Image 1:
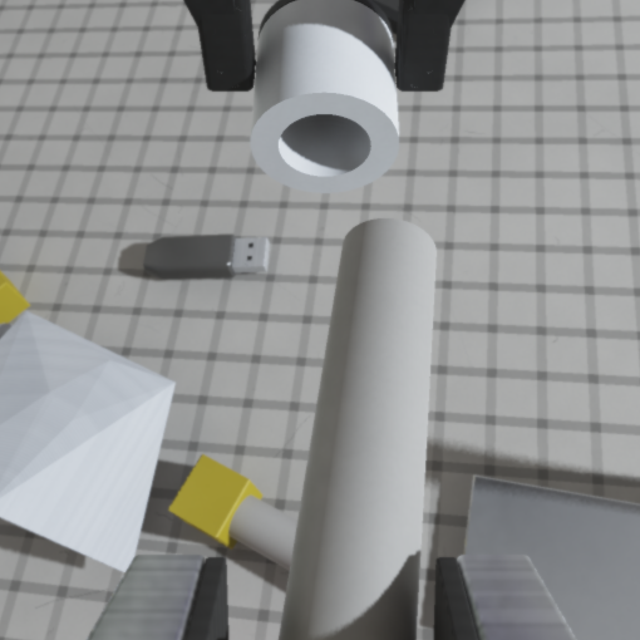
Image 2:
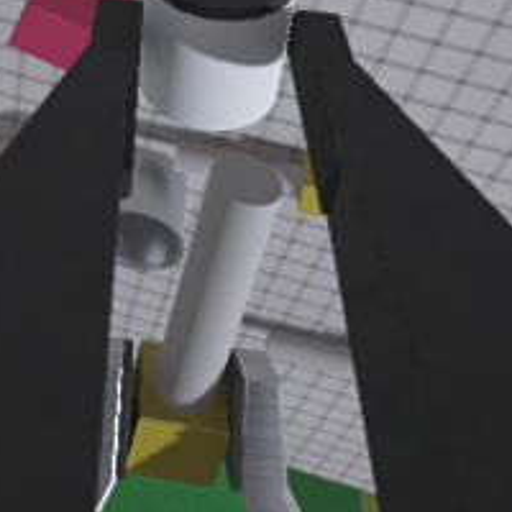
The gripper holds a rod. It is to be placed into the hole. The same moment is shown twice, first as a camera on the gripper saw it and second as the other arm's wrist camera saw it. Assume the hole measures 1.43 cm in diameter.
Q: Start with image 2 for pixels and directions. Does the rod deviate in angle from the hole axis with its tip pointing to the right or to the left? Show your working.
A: Tip at [246, 179]
50 mm back along its center line: [188, 369]
If it were straight, that would be at [218, 340]
The difference has a component of 25.5 px to the left
At about 4.95 px/mm, that's 25.5 / 4.95 = 5.2 mm
Its tail end leans asin(5.2 / 50) = 6° that way, so its tip points to the right
=> right

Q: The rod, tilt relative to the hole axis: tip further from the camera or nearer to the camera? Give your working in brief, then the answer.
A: Tip at [246, 179]
50 mm back along its center line: [188, 369]
If it were straight, that would be at [218, 340]
The difference has a component of 37.8 px nearer to the camera
At about 4.63 px/mm, that's 37.8 / 4.63 = 8.2 mm
Its tail end leans asin(8.2 / 50) = 9° that way, so its tip points further from the camera
=> further

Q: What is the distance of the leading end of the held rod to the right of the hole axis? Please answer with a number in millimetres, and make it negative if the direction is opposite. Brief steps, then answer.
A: Tip at [246, 179], hole at [207, 79]
Gap along the axis ≈ 21.1 mm
Pushed straight in, it lands at [261, 92]
Its miss has a component of 56.3 px to the right
Scale that way ≈ 6.15 px/mm
Offset = 56.3 / 6.15 = 9.2 mm
=> 9.2

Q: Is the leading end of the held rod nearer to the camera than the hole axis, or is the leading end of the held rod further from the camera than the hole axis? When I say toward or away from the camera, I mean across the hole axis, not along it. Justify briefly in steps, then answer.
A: Image 2: tip at [246, 179], hole at [207, 79]
Image 1: tip at [389, 251], hole at [324, 146]
Let g be the gap along the axis, d the offset away from image 2's camera, and s the offset to the right in image 2
s ≈ 9.2 mm
In image 2 it looks 16.4 mm out along the axis: 0.74 g - 0.67 d + 0.03 s = 16.4
In image 1 it looks 14.2 mm out along the axis: 0.75 g + 0.66 d - 0.11 s = 14.2
Solving: g = 21.0 mm, d = -0.8 mm
=> nearer

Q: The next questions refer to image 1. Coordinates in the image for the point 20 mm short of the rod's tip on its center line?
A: [376, 372]

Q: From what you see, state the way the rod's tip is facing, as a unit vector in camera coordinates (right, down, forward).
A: [0.13, -0.73, 0.67]

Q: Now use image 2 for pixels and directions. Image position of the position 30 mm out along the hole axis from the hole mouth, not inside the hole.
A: [192, 198]

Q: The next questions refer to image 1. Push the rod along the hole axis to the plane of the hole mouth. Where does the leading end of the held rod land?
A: [383, 137]
